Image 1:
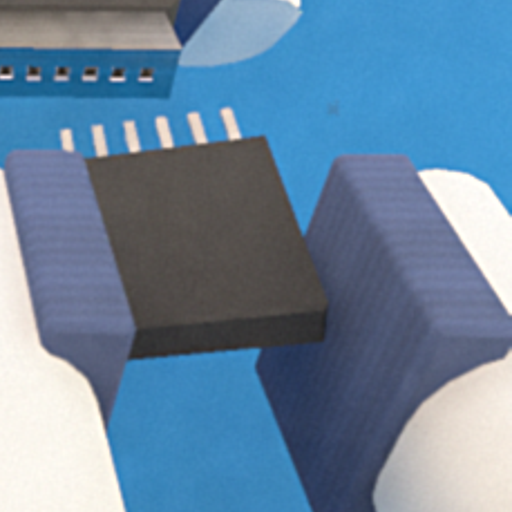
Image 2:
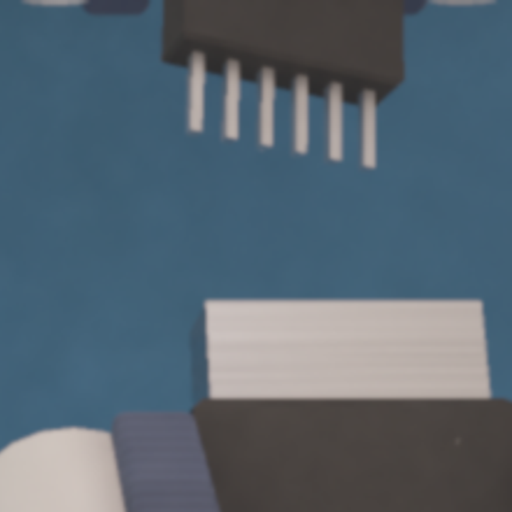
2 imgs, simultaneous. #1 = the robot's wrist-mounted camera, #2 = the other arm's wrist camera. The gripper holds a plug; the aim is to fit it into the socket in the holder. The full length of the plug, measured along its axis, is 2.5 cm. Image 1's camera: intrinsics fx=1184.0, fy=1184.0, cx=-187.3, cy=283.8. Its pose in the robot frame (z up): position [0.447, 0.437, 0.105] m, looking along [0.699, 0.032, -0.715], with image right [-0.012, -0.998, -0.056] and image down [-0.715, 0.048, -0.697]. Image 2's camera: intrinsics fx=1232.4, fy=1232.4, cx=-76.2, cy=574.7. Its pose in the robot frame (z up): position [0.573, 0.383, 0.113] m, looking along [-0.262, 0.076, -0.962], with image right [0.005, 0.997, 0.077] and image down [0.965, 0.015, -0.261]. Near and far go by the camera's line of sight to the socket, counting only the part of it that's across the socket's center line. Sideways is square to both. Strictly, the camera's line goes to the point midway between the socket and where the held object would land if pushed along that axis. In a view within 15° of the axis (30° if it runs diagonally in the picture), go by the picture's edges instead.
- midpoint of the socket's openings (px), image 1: (76, 73)
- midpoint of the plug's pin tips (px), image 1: (144, 123)
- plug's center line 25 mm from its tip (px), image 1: (197, 338)
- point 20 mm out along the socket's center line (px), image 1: (122, 211)
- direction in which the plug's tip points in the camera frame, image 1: [0.07, -0.67, 0.74]
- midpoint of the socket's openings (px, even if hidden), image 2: (330, 317)
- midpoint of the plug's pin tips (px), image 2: (281, 151)
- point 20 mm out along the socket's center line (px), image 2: (312, 49)
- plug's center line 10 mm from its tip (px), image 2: (283, 19)
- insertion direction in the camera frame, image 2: [0.00, 0.98, -0.19]
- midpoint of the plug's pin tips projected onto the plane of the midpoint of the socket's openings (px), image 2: (290, 304)
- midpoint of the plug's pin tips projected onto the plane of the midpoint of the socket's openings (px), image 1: (117, 53)
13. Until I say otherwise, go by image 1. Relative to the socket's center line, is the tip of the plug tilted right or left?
right
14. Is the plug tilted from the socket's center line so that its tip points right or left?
right
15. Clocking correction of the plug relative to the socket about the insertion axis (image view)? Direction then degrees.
CW 13 deg
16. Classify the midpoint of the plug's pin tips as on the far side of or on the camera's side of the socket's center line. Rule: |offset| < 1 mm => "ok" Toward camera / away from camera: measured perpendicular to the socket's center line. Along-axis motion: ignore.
ok
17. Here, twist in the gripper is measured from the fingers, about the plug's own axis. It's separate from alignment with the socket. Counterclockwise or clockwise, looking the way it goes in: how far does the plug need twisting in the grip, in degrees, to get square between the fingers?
clockwise, 13 degrees
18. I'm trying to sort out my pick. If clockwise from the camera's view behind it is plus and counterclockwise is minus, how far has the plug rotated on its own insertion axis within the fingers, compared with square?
-13°
